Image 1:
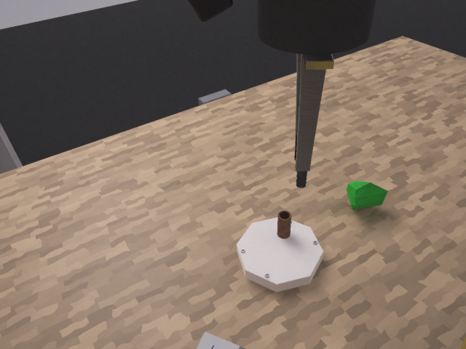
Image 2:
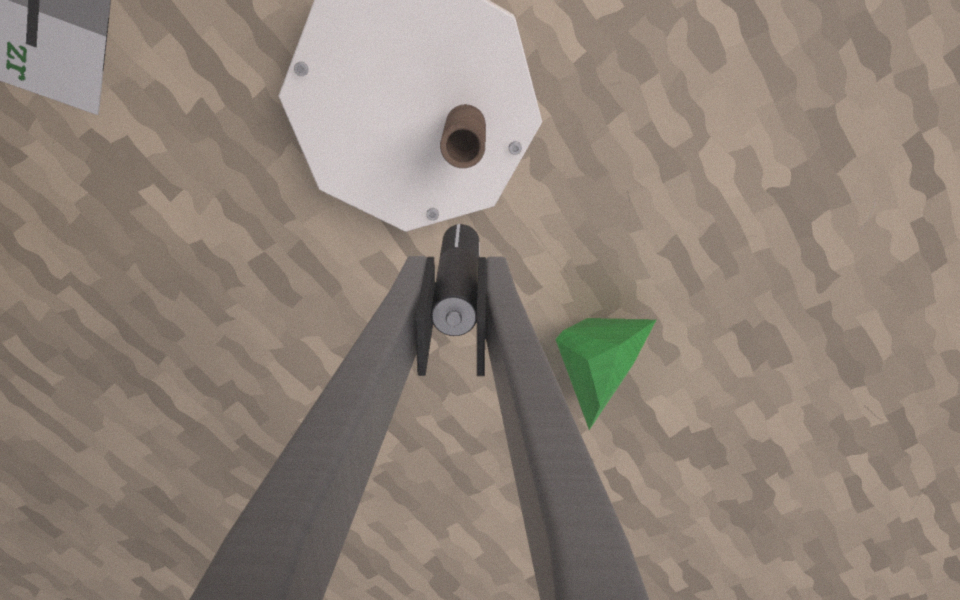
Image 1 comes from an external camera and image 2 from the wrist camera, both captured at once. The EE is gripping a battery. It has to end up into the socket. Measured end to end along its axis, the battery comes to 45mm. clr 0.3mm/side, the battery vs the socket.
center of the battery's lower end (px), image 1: [301, 185]
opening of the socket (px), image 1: [284, 215]
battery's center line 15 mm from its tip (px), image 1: [301, 173]
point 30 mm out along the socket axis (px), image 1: [285, 195]
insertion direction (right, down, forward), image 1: [0.05, 0.77, 0.64]
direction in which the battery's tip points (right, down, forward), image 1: [0.05, 0.77, 0.64]
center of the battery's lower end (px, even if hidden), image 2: [461, 240]
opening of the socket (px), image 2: [462, 146]
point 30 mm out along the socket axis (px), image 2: [459, 173]
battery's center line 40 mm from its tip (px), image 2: [454, 308]
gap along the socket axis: 44 mm
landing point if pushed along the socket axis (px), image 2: [465, 191]
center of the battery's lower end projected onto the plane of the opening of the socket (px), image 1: [298, 214]
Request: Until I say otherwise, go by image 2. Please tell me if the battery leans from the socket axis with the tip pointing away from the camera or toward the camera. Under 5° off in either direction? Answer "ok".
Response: ok
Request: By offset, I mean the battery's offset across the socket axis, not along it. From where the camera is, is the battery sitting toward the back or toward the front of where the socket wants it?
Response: back
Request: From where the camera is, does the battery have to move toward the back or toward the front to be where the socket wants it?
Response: front
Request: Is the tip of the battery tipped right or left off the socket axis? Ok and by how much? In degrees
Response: 0.0°
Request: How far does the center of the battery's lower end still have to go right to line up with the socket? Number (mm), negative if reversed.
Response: -3
